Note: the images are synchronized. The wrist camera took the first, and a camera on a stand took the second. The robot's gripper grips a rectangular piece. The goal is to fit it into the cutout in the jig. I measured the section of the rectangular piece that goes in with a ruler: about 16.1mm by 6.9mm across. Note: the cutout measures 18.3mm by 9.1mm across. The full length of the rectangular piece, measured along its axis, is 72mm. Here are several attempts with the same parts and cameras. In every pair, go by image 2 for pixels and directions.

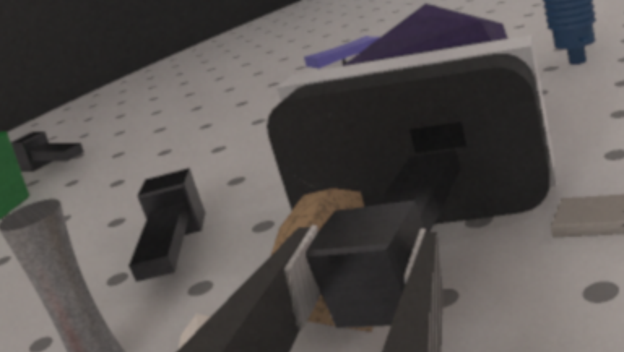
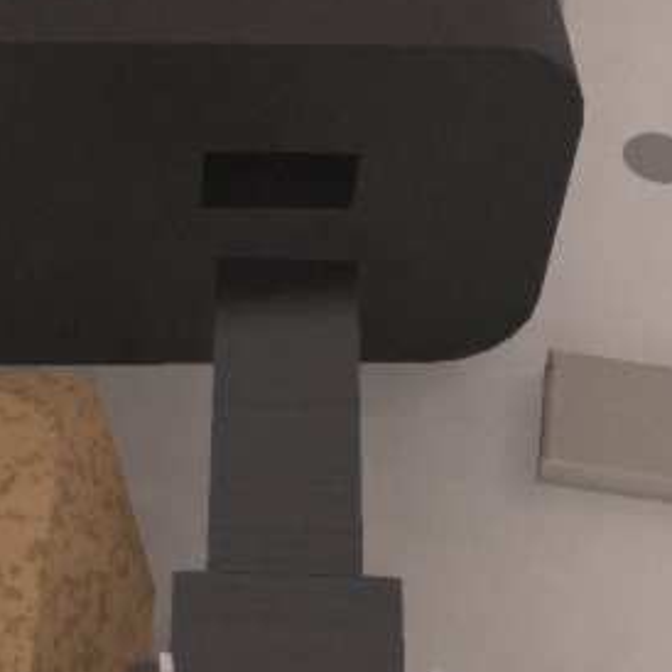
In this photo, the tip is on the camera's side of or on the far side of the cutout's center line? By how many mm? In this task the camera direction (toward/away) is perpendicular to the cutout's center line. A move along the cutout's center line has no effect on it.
4 mm to the far side

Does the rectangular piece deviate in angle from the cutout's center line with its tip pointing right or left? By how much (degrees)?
6° right

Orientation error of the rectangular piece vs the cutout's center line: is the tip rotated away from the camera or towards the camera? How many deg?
1° away

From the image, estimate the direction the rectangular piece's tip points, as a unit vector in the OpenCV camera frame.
[0.01, -0.74, 0.67]

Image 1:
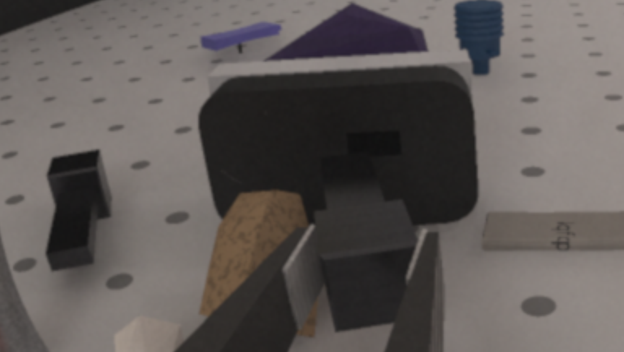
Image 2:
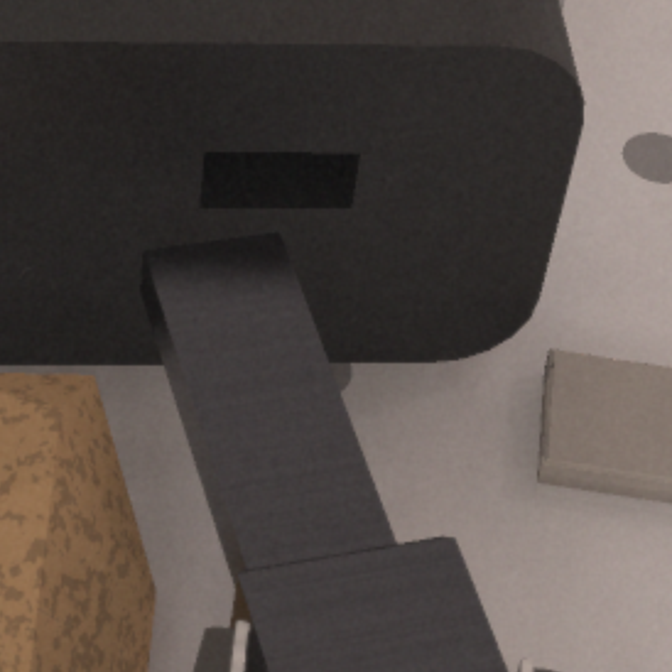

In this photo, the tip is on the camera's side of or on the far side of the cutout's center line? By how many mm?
0 mm

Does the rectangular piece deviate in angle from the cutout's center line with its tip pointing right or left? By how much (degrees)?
10° left

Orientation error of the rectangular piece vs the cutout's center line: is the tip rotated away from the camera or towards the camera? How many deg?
2° towards

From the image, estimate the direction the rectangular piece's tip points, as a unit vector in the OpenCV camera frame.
[-0.27, -0.74, 0.61]
